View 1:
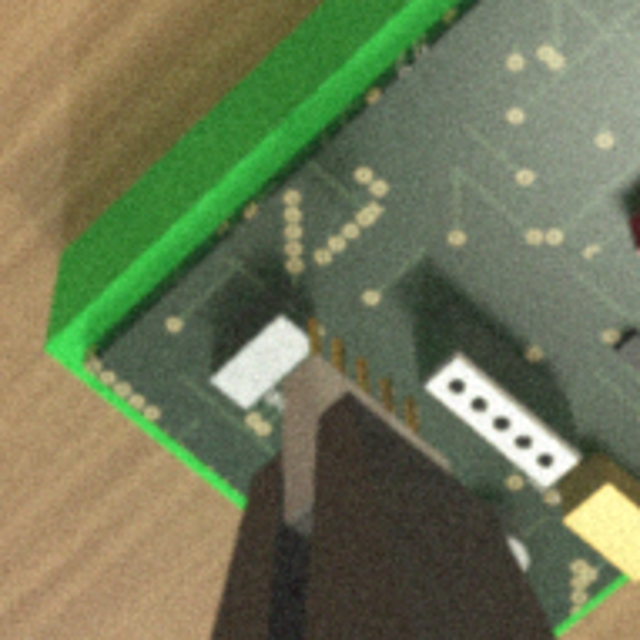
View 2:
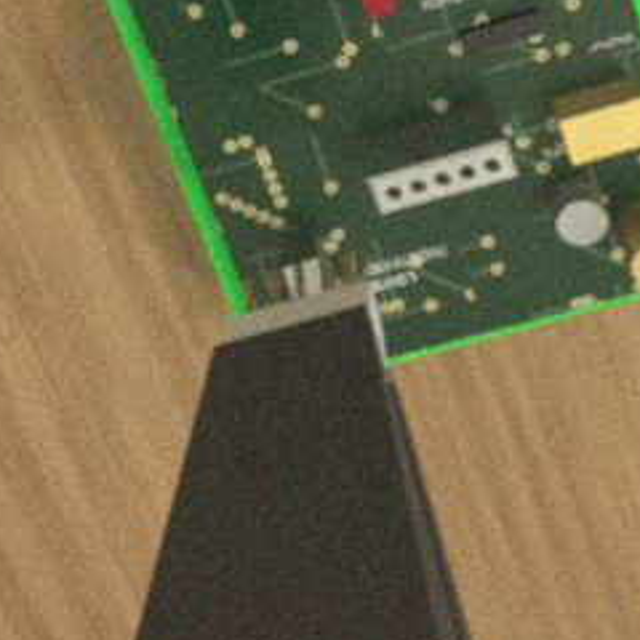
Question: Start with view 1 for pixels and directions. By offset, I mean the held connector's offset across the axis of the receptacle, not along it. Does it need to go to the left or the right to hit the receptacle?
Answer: right
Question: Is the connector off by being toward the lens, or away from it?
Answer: Toward the lens, 12 mm.
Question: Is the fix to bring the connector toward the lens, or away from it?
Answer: Away from the lens, 12 mm.
